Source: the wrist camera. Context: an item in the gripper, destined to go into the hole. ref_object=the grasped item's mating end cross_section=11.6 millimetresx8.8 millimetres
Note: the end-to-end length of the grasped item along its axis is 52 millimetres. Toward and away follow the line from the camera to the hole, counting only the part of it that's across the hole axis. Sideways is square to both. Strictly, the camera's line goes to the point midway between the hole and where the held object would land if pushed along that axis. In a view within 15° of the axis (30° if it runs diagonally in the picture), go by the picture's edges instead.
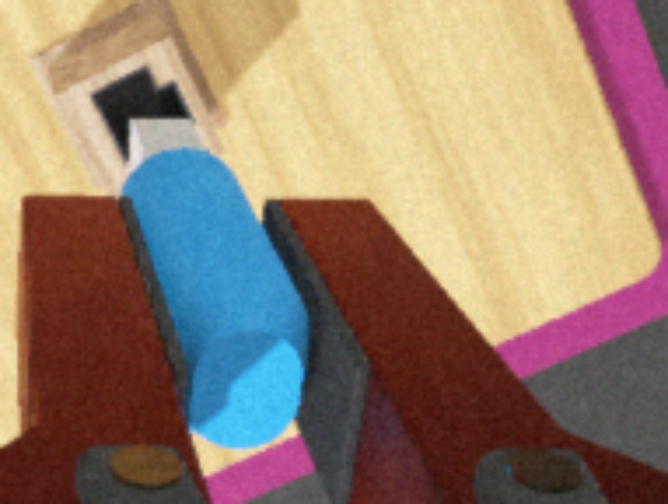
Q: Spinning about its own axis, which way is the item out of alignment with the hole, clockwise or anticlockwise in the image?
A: It's out clockwise.

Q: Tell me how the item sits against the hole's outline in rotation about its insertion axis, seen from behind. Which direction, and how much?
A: Clockwise, 29 degrees

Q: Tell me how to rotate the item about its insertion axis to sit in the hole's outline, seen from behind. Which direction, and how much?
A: Counterclockwise, 29 degrees

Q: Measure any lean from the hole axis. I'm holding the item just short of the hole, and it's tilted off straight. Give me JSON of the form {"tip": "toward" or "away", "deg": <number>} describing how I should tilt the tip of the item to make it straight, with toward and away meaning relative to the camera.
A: {"tip": "away", "deg": 5}
